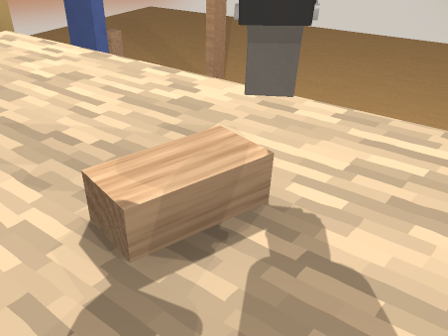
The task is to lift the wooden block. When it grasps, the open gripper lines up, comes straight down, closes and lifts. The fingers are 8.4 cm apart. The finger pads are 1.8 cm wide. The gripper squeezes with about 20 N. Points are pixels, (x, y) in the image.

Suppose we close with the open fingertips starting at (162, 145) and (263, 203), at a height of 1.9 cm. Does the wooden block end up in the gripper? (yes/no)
yes
